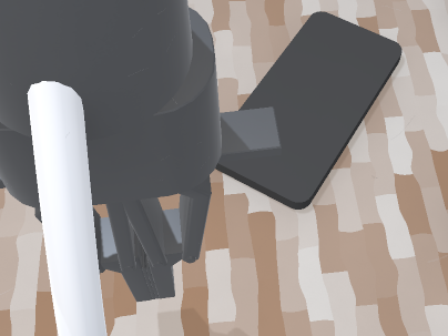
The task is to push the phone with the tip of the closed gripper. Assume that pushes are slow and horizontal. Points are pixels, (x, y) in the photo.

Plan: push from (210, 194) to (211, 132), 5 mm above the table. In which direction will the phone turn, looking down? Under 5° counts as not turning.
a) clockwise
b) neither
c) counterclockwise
a
